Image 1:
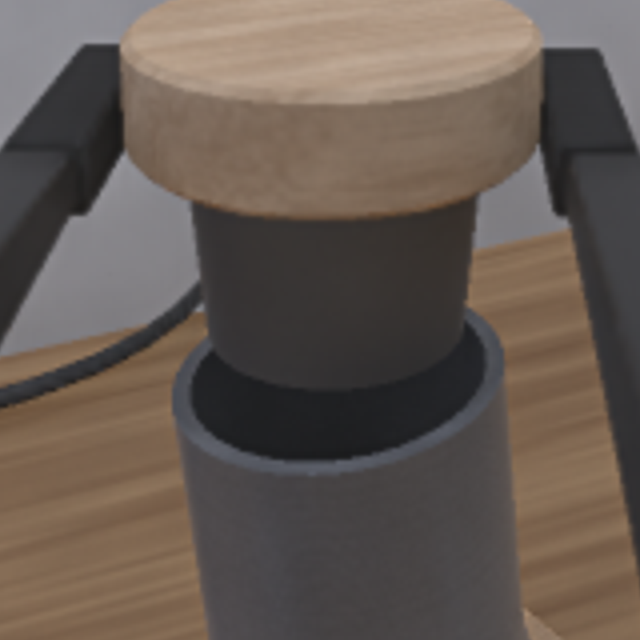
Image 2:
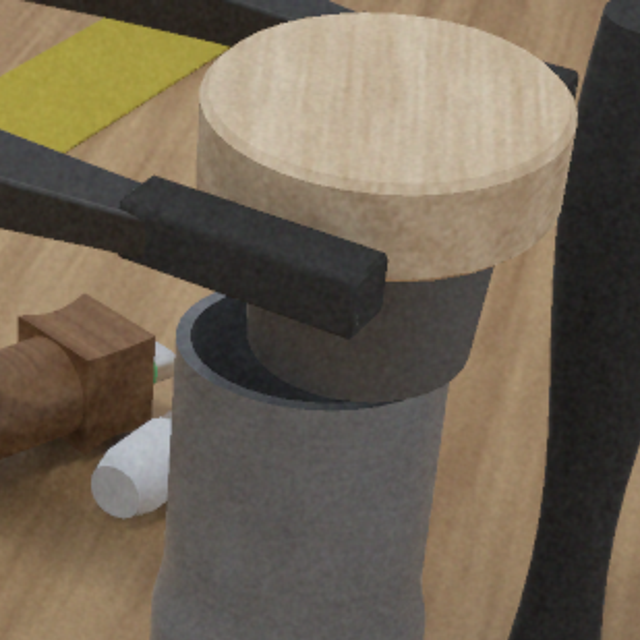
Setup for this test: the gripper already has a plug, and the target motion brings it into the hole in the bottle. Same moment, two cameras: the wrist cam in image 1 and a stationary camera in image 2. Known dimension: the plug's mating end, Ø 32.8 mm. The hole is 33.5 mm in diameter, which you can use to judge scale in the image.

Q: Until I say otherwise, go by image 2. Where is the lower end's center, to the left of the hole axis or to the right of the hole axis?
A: right
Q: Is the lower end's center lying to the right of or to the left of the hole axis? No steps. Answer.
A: right
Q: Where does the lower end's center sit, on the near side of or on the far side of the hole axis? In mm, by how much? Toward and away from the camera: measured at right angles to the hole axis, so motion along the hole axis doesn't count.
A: 2.3 mm to the near side
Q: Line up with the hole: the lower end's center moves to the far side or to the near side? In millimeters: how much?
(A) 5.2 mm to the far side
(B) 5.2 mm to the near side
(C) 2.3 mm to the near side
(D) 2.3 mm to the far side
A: D
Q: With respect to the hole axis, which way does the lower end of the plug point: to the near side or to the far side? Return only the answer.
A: far side
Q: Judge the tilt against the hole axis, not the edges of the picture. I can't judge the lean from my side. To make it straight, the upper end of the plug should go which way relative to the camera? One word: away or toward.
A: away
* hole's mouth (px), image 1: (339, 369)
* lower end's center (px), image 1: (336, 322)
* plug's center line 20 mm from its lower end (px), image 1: (335, 162)
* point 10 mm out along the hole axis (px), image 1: (330, 291)
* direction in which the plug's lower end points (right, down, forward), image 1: [-0.01, 0.96, 0.26]
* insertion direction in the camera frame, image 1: [0.07, 0.95, 0.31]
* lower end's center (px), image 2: (358, 337)
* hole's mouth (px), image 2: (313, 340)
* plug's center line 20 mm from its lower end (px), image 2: (373, 207)
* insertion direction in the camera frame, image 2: [0.00, 0.82, 0.57]
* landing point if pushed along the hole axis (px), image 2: (356, 352)
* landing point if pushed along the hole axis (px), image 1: (338, 339)
